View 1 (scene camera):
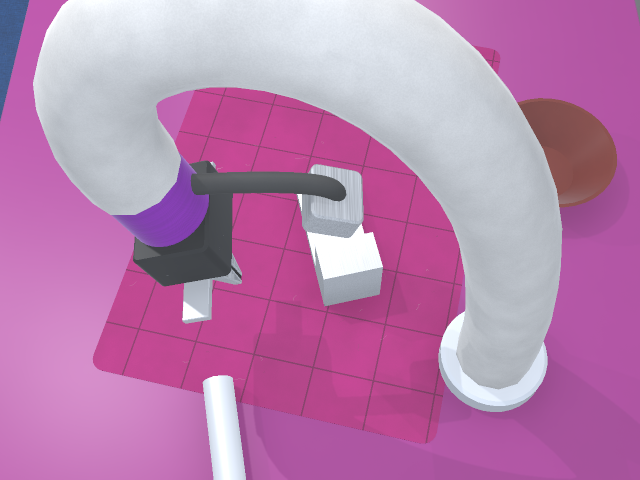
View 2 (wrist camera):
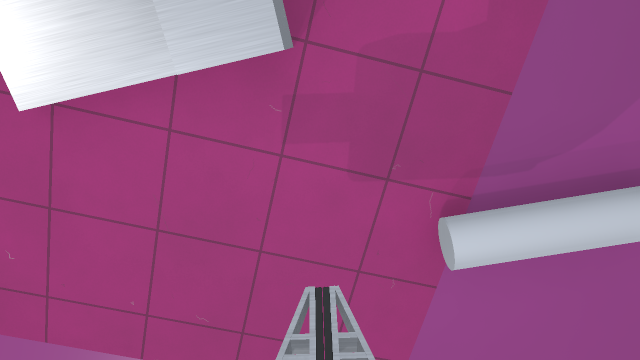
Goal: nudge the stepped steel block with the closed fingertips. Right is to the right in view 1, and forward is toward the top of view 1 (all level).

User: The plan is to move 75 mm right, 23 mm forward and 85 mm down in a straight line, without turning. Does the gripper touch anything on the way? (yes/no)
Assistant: yes
